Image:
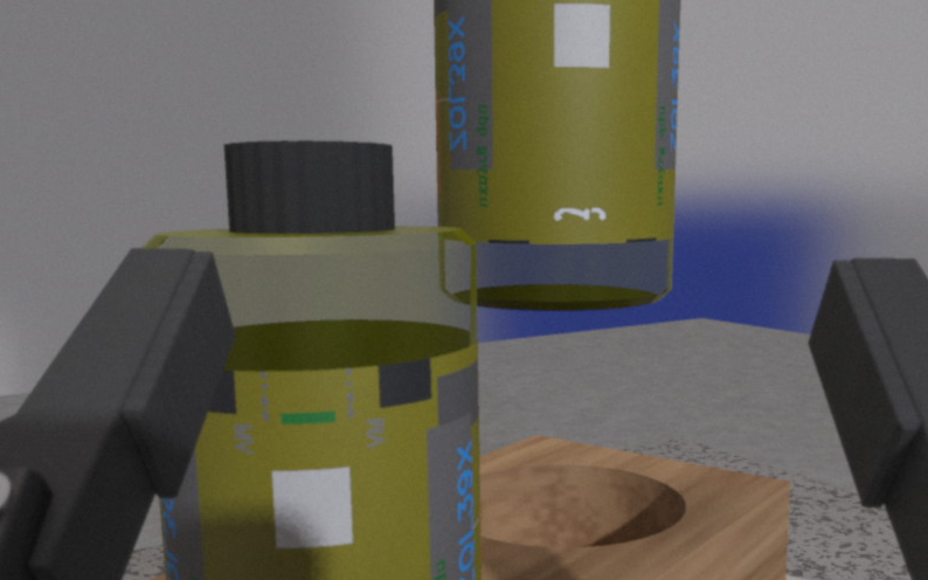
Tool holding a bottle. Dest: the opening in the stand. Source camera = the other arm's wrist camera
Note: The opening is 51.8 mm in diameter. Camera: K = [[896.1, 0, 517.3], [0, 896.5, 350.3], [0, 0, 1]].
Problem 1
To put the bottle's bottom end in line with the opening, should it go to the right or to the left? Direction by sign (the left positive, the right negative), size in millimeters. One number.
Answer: -2
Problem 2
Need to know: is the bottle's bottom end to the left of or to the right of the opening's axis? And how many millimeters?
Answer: 2 mm left
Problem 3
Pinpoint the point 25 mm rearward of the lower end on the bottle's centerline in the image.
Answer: (555, 170)
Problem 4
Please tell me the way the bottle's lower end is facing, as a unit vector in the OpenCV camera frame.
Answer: [0.00, 0.98, 0.19]
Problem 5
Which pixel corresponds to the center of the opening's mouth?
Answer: (562, 500)
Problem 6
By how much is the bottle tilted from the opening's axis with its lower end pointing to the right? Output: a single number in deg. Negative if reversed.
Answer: 0
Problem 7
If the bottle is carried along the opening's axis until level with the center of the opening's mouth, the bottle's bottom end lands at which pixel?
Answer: (555, 503)
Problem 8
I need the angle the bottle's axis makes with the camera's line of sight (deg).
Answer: 83
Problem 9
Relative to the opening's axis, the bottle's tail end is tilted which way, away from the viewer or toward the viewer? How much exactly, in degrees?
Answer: 1 degree toward
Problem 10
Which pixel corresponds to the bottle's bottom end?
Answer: (554, 296)
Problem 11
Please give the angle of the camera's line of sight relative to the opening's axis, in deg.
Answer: 71
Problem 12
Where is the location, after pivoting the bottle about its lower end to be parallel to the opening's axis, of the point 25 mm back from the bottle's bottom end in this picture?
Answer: (554, 170)
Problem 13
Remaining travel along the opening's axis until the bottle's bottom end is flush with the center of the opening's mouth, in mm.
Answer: 44 mm
